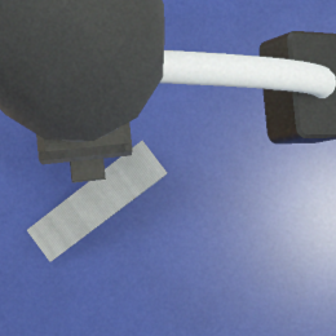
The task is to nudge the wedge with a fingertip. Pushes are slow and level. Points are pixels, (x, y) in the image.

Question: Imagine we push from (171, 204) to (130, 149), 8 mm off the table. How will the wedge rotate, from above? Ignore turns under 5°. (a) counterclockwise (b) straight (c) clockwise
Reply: a
